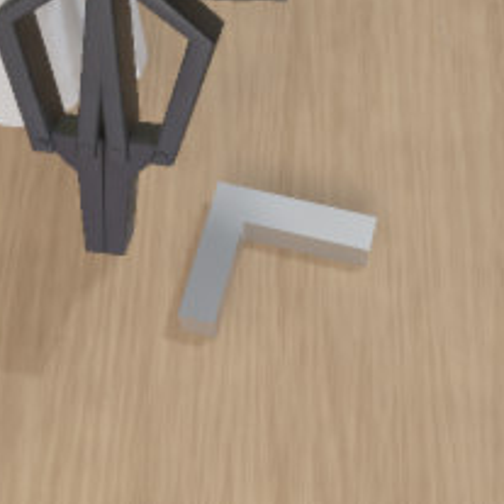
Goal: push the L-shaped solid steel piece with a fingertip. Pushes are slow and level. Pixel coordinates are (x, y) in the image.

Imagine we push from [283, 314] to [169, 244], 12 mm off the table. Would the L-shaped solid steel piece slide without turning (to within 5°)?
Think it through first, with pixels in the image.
In the image, it goes mostly left.
The center of mass is at [260, 244].
The push's line passes below the center of mass.
Pushing left, below the center of mass, turns it clockwise.
Answer: No
